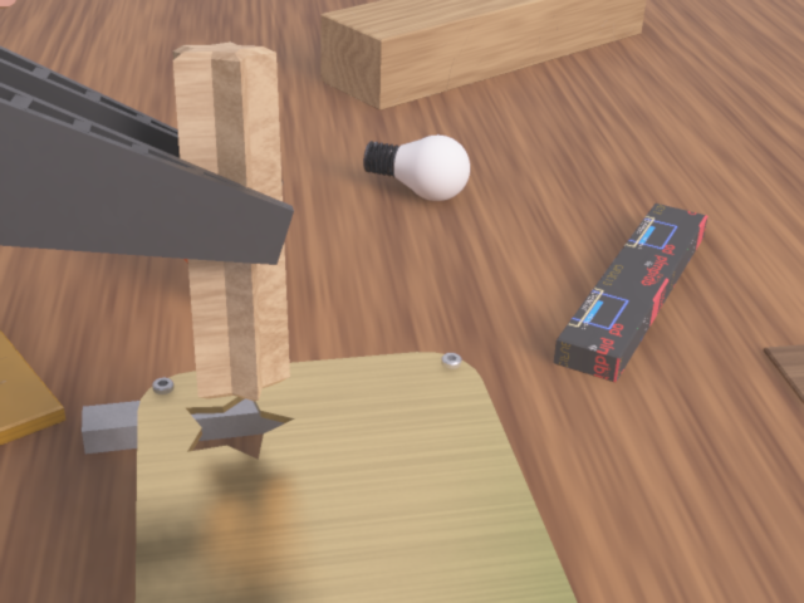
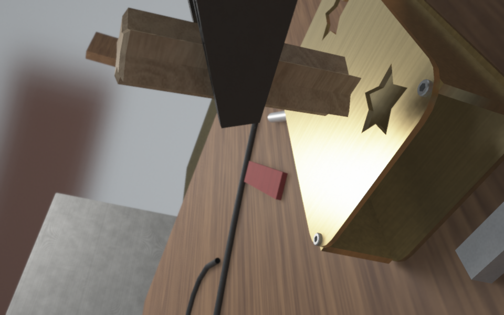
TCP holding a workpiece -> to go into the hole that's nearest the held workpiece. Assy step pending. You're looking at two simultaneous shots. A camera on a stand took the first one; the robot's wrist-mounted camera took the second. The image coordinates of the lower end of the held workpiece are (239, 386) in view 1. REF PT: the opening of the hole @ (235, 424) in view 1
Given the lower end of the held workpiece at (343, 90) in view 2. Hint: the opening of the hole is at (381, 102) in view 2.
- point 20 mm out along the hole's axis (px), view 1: (230, 347)
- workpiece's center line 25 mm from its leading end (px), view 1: (232, 270)
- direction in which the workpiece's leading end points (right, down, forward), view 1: [0.00, 0.94, 0.35]
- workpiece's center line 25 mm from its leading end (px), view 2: (272, 77)
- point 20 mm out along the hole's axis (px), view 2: (324, 85)
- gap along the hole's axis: 0.0122 m
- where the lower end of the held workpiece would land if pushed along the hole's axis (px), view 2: (376, 100)
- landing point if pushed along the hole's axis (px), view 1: (242, 432)
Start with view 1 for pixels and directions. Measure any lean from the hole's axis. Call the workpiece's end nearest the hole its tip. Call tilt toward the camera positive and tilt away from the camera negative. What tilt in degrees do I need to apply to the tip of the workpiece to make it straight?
-11.9°
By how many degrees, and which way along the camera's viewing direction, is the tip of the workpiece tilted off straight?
11.9° toward the camera
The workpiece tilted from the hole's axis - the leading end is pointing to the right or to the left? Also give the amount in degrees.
0.0°
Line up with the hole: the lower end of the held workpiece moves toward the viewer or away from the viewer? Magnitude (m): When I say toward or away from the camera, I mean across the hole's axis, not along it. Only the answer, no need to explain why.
0.0030 m away
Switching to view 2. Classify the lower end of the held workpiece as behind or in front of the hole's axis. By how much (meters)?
0.0033 m behind
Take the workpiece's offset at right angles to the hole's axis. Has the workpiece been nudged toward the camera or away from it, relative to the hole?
Away from it
